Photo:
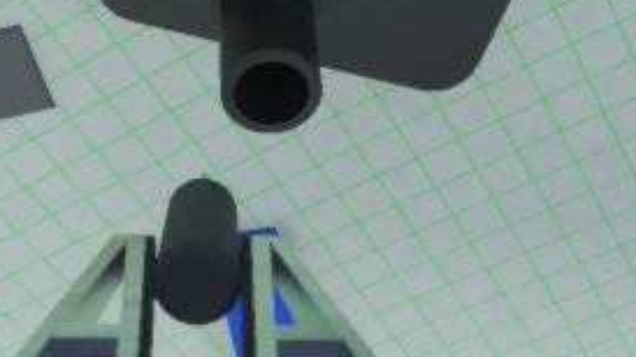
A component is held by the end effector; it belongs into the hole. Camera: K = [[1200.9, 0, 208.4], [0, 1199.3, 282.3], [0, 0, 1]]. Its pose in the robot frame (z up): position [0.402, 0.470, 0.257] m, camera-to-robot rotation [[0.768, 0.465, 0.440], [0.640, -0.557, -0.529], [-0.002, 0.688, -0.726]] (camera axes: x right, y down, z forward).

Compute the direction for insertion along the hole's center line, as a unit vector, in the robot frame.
[0.00, 0.00, -1.00]

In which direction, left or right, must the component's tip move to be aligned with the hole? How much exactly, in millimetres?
Right, 11.2 mm

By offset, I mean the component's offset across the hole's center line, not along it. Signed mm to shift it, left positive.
-11.2 mm

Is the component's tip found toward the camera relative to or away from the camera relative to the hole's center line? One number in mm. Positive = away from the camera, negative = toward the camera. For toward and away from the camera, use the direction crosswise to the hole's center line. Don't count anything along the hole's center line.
7.2

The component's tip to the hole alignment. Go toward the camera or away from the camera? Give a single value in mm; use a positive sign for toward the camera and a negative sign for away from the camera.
7.2

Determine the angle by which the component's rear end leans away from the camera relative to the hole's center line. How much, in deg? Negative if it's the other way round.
-28

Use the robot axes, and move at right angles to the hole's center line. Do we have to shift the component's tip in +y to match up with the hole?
Yes

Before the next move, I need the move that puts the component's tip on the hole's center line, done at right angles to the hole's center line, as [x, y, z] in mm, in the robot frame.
[3.5, 12.8, 0.0]

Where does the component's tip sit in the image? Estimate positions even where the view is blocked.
(205, 176)

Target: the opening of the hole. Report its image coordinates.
(271, 93)

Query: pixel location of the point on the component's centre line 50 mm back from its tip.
(199, 248)

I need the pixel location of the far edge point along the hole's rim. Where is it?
(271, 124)

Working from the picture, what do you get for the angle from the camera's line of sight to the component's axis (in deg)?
10°

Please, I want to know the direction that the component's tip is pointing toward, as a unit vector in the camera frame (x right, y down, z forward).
[0.01, -0.26, 0.97]

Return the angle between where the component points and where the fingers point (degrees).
28°

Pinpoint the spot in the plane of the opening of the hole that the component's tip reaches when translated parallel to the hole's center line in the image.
(205, 131)
